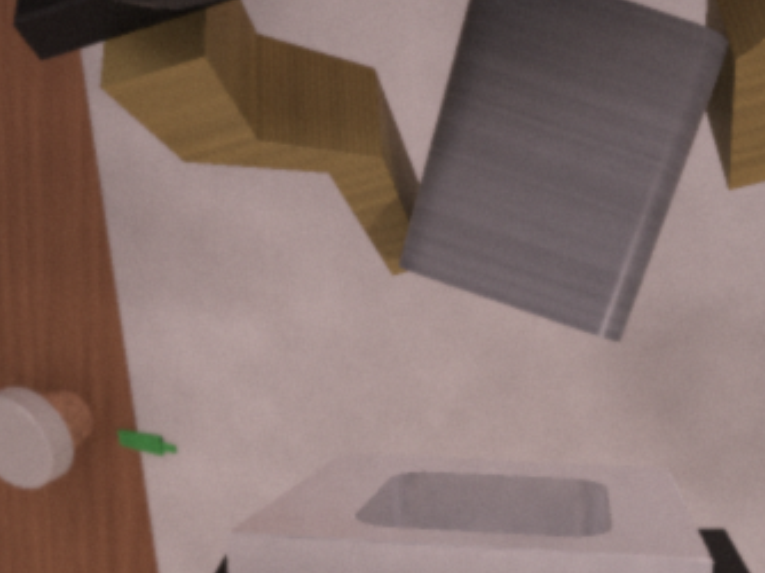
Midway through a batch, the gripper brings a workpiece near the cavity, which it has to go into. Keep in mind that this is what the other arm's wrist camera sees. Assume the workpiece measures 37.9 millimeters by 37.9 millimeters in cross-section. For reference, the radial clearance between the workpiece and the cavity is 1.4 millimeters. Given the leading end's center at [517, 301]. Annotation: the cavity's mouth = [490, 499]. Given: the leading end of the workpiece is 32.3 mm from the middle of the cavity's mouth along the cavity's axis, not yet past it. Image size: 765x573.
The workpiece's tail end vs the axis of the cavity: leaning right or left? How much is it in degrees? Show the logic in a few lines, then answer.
Leading end at [517, 301]
30 mm back along its center line: [575, 118]
If it were straight, that would be at [524, 110]
The difference has a component of 51.2 px right
At about 6.09 px/mm, that's 51.2 / 6.09 = 8.4 mm
Its tail end leans asin(8.4 / 30) = 16° that way, so its leading end points left
=> right, 16°
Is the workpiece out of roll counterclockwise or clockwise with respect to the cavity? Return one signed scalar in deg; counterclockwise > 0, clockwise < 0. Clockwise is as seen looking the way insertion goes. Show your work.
Across its leading end, its midline runs from [416, 266] to [619, 336]
Matched to the cavity, that would run from [415, 266] to [619, 336]
So it's rolled about 2° clockwise
=> -2
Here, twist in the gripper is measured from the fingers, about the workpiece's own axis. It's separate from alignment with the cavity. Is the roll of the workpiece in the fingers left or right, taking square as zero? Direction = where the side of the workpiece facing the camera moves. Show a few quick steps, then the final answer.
Across its leading end, its midline runs from [416, 266] to [619, 336]
Square in the fingers, that would run from [415, 266] to [619, 336]
So it's rolled about 2° left
=> left
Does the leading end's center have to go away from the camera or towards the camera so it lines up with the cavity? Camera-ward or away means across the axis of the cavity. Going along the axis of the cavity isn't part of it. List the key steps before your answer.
Leading end at [517, 301], cavity at [490, 499]
Gap along the axis ≈ 32.3 mm
Pushed straight in, it lands at [511, 481]
Its miss has a component of 18.8 px away from the camera
Scale that way ≈ 1.28 px/mm
Offset = 18.8 / 1.28 = 14.7 mm
=> towards
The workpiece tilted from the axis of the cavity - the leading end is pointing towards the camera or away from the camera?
away
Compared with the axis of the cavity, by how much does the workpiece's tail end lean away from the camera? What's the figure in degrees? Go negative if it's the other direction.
-3
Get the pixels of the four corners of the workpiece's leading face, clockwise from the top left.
[390, 265], [436, 267], [618, 330], [621, 344]
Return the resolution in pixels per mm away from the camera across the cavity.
1.4
